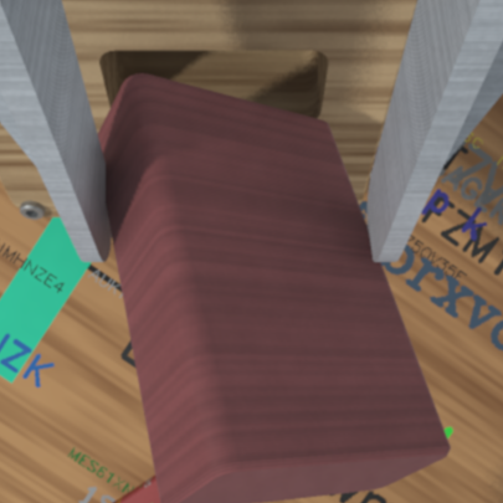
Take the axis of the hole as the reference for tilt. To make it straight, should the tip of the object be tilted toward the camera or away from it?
The tip should be tilted 2° toward the camera.
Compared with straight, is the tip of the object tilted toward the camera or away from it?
The tip is tilted 2° away from the camera.
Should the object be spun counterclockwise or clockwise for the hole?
Counterclockwise
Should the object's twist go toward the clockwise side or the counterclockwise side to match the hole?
counterclockwise
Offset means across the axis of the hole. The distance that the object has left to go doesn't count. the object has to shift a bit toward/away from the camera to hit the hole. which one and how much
away, 3.1 mm
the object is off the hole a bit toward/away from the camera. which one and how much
toward, 3.1 mm
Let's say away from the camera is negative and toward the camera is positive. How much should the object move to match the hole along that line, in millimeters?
-3.1 mm
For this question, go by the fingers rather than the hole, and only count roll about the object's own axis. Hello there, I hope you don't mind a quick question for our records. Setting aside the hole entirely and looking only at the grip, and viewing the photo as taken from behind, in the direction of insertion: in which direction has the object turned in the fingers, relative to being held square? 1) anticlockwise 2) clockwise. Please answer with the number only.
2
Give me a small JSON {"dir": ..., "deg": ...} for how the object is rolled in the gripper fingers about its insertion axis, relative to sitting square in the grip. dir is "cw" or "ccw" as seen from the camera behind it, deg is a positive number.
{"dir": "cw", "deg": 30}
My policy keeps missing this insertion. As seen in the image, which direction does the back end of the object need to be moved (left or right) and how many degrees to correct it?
Left, 13 degrees
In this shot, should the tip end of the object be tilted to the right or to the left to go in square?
It should be tilted to the right.
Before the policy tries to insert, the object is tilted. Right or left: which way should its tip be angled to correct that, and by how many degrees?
Right, 13 degrees
